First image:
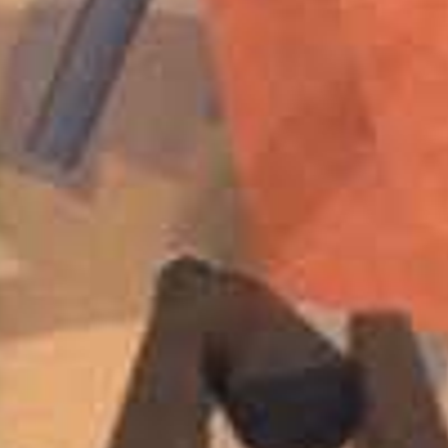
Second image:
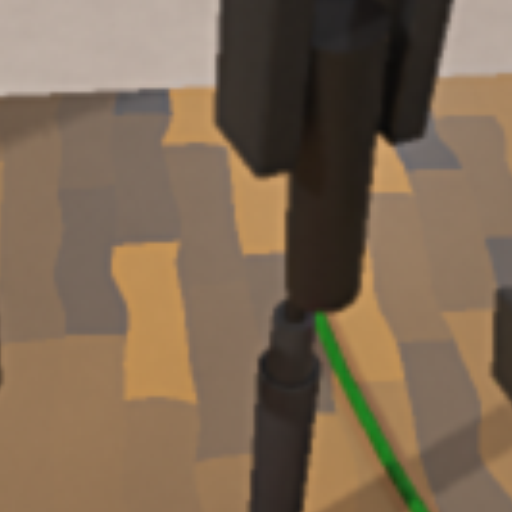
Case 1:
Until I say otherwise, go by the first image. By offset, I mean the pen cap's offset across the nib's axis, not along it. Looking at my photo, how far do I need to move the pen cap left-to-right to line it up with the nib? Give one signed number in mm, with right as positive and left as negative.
-5 mm

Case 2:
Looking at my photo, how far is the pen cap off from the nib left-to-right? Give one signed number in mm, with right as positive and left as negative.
+5 mm

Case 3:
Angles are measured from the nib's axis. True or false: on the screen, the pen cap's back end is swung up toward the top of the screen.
True

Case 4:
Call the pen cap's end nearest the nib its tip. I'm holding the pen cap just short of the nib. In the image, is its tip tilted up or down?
Down

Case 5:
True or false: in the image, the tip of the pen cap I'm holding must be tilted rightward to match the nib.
True

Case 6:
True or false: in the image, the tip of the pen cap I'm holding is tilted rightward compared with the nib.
False

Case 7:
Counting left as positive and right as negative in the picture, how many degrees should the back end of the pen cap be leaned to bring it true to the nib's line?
4.6°

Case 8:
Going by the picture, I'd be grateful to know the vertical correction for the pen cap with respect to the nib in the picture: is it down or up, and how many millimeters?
Down, 17 mm

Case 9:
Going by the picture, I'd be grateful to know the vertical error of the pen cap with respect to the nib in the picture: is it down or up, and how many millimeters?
Up, 17 mm
